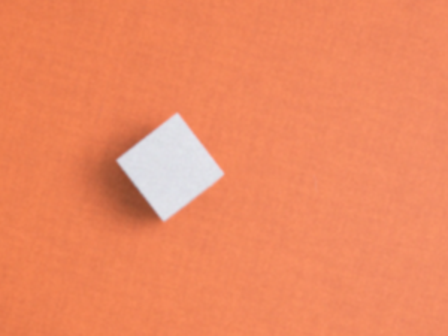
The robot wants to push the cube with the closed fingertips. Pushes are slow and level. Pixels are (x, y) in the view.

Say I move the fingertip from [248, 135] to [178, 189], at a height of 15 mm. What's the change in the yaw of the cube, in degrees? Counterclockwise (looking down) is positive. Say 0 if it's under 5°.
-56

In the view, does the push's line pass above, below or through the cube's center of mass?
Below it

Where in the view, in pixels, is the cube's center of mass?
[170, 171]

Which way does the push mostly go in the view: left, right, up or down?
left
